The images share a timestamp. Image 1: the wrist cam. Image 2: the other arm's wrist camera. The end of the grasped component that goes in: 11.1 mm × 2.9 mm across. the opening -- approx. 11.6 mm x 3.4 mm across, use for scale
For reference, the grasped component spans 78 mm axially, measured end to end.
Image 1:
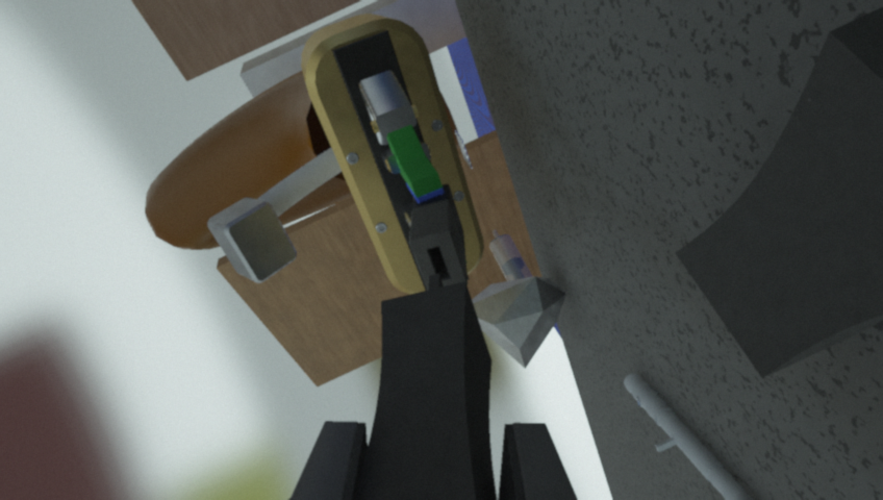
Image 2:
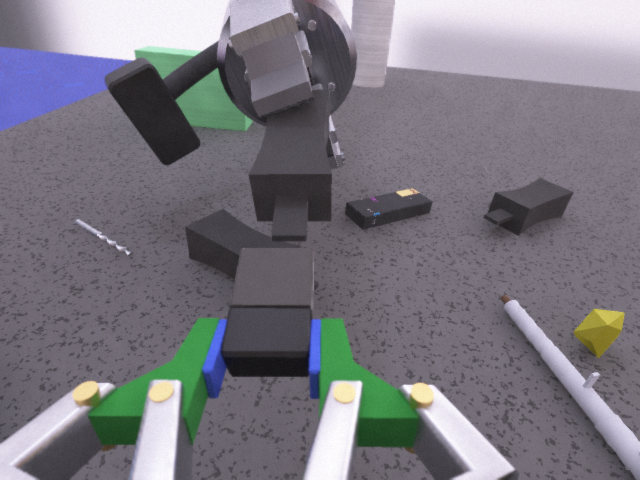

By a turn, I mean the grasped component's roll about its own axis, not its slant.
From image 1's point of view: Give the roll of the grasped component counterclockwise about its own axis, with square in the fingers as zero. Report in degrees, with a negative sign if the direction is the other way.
17.3

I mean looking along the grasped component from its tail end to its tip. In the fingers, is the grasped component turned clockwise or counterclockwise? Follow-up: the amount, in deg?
Counterclockwise, 17.3°

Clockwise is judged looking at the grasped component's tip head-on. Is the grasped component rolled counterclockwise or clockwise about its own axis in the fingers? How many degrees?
Clockwise, 17.3°
